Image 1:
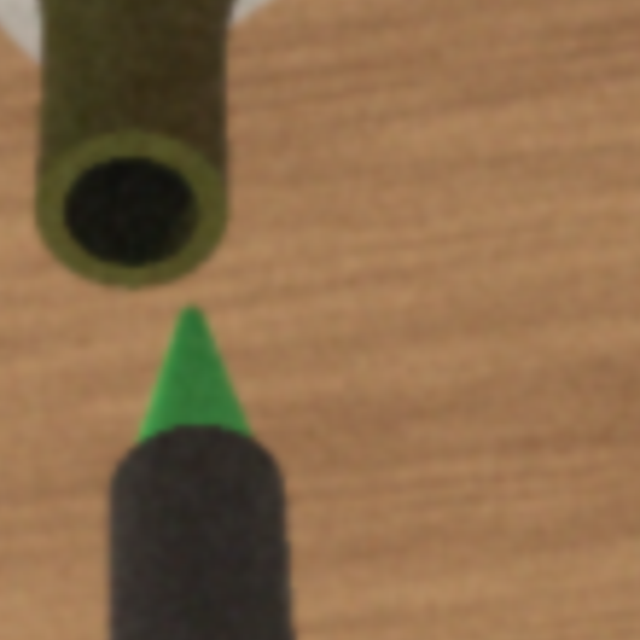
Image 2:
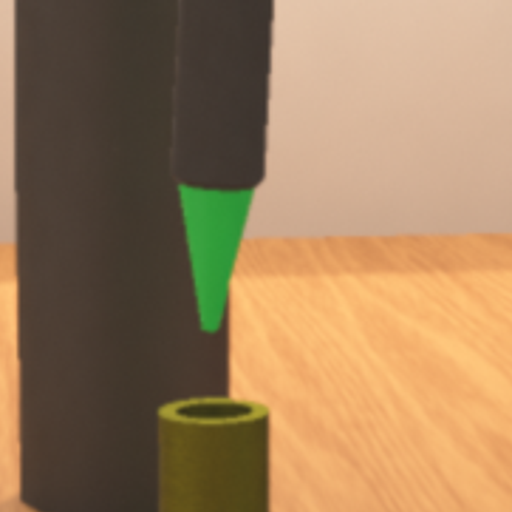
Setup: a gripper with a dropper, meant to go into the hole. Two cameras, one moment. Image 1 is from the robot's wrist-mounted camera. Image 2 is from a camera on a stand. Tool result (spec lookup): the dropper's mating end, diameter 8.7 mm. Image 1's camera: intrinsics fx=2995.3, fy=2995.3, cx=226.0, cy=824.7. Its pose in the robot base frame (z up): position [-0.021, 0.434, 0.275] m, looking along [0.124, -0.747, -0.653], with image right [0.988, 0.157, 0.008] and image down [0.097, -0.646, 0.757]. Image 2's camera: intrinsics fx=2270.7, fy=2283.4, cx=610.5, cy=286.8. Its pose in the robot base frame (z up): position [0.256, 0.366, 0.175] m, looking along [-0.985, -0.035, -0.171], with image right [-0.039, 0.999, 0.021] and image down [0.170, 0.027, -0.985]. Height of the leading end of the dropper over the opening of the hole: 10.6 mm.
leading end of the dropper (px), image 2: (210, 329)
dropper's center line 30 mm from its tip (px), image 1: (201, 628)
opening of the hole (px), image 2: (214, 410)
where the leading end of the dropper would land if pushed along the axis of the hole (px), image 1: (191, 214)
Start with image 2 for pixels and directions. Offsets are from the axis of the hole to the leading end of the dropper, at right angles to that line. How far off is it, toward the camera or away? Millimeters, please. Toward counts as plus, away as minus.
+4 mm
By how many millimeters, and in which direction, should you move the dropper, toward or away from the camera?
4 mm away from the camera
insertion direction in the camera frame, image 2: [-0.02, 0.99, 0.17]
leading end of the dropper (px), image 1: (191, 317)
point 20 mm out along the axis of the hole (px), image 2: (212, 243)
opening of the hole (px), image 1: (131, 212)
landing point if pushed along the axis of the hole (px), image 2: (211, 418)
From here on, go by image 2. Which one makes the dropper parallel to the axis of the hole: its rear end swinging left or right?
left
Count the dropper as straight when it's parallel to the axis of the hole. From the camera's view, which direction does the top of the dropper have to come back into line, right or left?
Left
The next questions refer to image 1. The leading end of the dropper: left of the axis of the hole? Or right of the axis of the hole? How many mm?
right, 4 mm
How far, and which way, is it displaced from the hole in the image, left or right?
4 mm right
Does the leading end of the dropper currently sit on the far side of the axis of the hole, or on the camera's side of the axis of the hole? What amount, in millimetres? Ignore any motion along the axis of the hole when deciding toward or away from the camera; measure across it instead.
0 mm
